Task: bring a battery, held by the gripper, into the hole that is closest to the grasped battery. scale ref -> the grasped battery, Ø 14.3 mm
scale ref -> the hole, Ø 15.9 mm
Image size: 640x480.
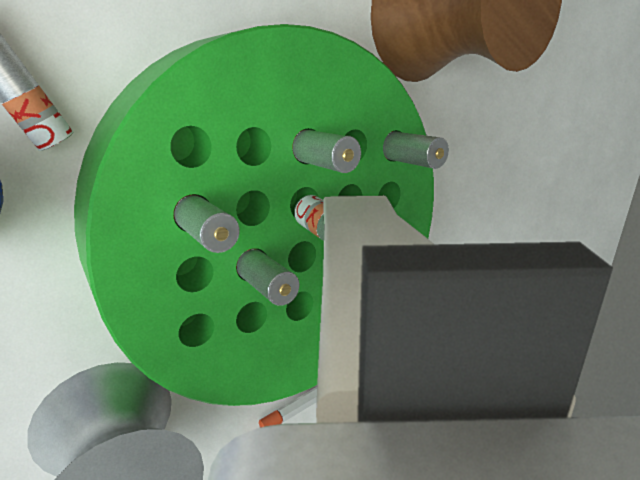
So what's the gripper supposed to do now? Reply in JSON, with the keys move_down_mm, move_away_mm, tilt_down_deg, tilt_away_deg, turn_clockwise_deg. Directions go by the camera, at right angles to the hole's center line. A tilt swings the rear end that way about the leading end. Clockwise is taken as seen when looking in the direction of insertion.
{"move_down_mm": -2.1, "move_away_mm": 3.3, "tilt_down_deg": -5, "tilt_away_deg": 1, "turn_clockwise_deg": 0}
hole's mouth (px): (305, 203)
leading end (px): (308, 210)
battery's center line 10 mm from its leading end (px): (320, 217)
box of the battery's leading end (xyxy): [294, 194, 322, 225]
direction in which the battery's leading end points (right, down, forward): [-0.50, -0.36, 0.79]
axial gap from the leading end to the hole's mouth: 9.4 mm
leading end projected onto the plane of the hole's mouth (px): (297, 205)
